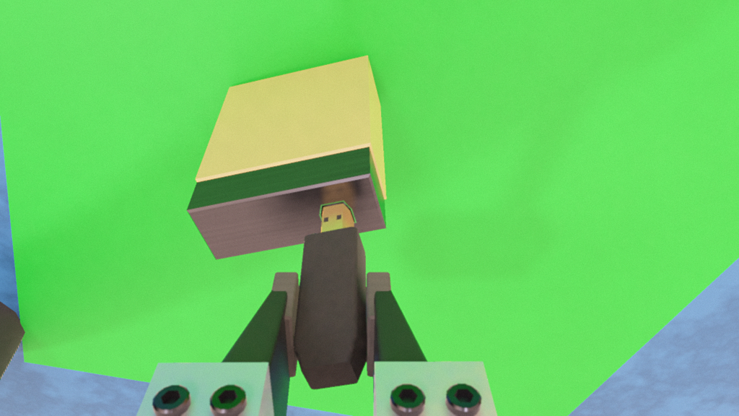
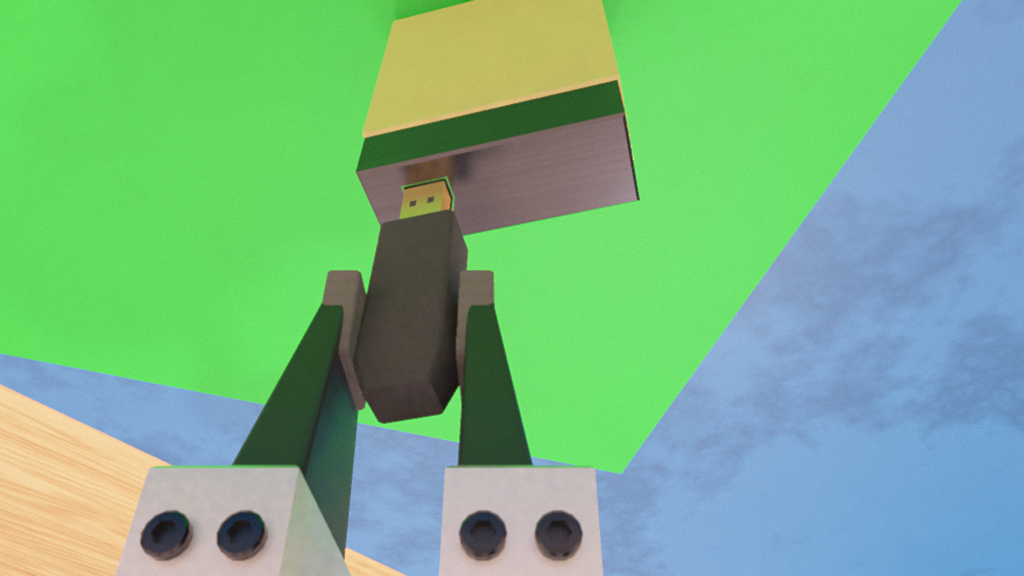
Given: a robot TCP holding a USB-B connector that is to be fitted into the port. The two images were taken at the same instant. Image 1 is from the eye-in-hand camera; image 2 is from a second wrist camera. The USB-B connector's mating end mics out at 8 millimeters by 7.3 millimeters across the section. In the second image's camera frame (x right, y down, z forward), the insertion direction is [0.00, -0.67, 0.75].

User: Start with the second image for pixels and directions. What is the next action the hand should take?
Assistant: It's lined up and straight, so slide it straight in.
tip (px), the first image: (336, 214)
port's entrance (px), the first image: (336, 214)
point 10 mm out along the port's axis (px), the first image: (335, 238)
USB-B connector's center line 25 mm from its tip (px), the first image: (333, 281)
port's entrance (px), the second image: (430, 199)
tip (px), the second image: (430, 199)
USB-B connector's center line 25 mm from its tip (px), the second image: (419, 283)
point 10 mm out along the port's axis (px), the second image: (426, 229)
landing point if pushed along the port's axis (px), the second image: (430, 199)
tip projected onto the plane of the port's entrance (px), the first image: (336, 214)

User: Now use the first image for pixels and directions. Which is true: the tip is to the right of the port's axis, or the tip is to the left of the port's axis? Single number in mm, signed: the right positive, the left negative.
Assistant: +0.1
